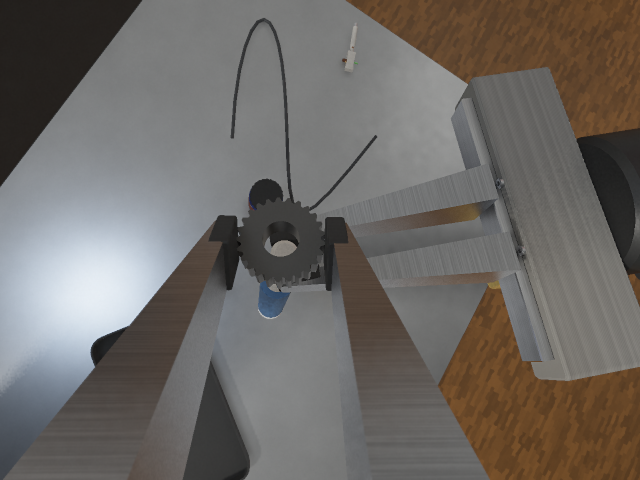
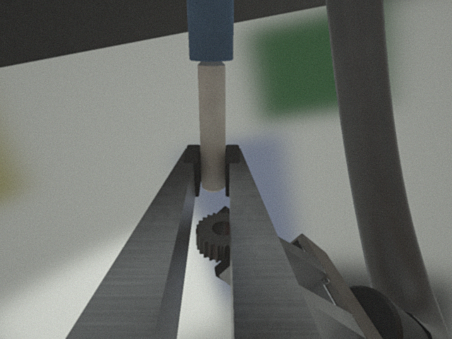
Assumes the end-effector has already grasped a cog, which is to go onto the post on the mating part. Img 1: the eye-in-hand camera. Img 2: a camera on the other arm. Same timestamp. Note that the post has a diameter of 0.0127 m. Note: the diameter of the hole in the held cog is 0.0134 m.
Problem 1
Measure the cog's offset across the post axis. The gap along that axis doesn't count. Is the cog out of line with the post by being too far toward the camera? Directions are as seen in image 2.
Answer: No
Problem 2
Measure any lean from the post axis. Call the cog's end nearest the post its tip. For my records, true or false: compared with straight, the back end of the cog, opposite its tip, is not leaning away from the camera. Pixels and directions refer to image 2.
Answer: False
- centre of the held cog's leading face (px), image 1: (282,247)
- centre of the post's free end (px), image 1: (285,252)
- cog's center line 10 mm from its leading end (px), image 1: (281,239)
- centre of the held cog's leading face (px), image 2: (223,228)
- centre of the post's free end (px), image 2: (213,188)
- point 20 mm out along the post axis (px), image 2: (214,221)
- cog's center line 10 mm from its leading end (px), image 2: (223,241)
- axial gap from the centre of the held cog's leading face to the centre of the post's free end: 27.1 mm
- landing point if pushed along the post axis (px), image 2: (223,185)
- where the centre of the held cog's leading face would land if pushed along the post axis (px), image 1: (278,264)
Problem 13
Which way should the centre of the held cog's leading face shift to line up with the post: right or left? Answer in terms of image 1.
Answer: right
